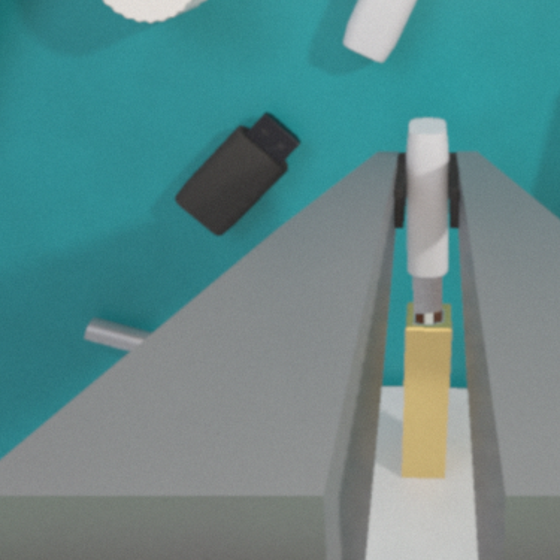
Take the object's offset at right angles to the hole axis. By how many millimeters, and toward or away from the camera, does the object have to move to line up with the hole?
7 mm away from the camera.

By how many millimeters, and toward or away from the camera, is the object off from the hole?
7 mm toward the camera.

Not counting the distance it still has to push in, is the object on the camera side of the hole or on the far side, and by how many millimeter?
On the camera side, 7 mm.

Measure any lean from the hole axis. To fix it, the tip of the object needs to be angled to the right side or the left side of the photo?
It needs to be angled to the left side.
